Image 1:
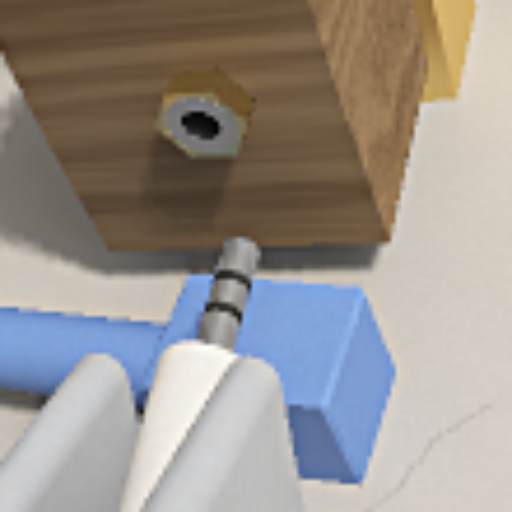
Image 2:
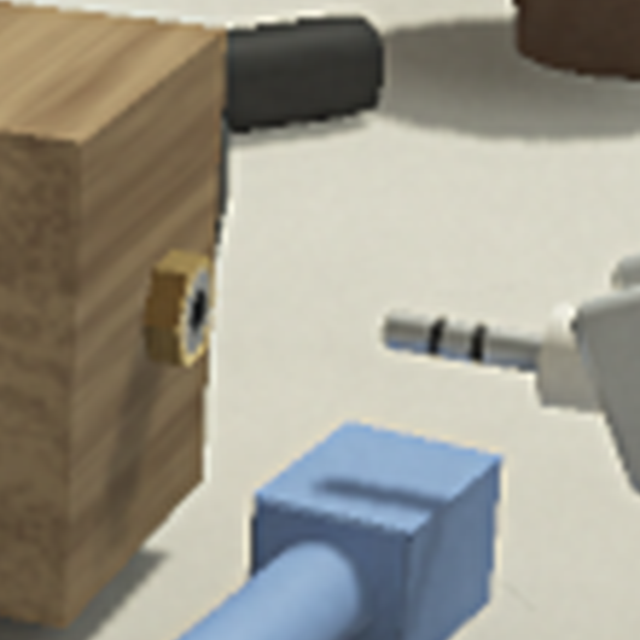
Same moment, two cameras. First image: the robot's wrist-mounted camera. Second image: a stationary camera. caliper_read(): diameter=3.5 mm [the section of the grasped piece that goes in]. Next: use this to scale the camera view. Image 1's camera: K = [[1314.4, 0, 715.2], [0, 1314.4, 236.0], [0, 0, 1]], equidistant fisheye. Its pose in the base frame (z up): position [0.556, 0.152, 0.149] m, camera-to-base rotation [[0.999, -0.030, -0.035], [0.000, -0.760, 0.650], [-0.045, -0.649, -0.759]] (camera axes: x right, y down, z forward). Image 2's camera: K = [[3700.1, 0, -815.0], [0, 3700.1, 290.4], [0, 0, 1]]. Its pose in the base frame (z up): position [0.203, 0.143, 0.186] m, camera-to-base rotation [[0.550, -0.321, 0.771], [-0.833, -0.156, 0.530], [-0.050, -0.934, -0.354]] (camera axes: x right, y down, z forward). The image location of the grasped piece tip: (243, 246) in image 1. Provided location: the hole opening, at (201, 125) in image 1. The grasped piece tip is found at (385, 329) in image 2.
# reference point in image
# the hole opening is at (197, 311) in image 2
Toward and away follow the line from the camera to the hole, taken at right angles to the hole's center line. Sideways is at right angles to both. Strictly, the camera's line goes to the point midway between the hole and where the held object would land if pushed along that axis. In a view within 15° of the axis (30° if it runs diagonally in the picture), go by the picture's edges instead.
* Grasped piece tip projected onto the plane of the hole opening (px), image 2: (225, 303)
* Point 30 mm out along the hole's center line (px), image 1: (116, 376)
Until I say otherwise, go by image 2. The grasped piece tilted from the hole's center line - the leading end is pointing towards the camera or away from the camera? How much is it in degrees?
0°
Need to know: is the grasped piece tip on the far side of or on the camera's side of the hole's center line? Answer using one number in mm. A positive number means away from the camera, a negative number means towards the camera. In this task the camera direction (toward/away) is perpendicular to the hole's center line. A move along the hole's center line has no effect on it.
7.8
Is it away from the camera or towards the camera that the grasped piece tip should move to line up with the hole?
Towards
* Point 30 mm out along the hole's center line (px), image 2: (549, 369)
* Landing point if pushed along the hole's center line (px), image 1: (276, 134)
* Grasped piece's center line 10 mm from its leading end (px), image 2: (502, 347)
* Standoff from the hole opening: 14.2 mm
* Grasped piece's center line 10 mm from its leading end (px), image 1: (218, 334)
